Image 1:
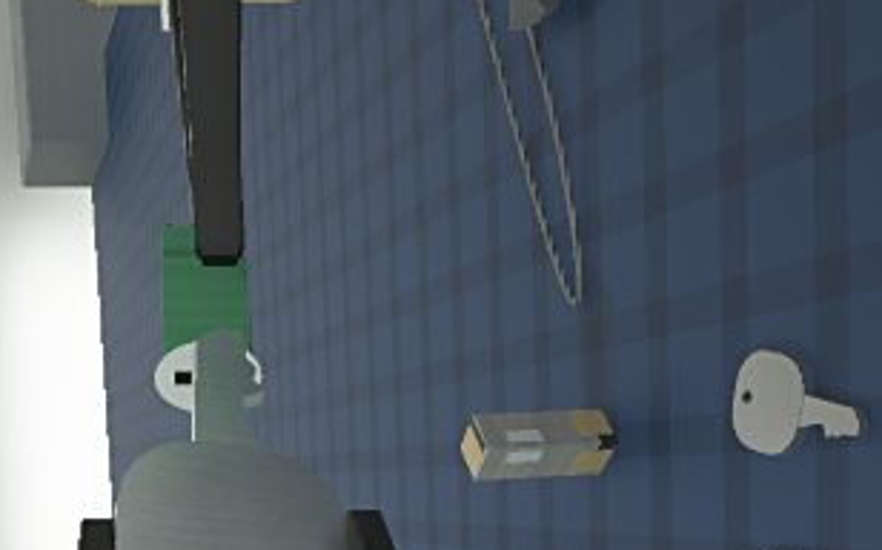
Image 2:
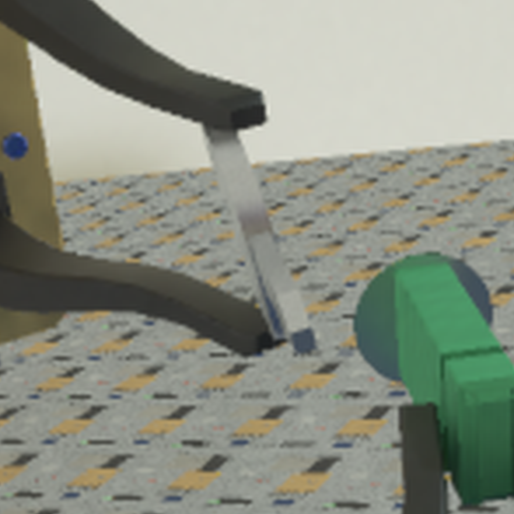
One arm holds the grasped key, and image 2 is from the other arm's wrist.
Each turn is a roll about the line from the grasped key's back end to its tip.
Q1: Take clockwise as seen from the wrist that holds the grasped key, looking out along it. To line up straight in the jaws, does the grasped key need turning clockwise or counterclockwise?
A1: Counterclockwise

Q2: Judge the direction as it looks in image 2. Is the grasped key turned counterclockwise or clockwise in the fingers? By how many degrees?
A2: Counterclockwise, 11 degrees

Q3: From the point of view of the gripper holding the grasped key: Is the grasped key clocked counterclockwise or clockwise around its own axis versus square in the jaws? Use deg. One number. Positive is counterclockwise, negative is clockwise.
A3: -11

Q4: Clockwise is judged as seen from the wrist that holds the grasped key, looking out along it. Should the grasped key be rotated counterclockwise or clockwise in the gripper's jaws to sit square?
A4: Counterclockwise
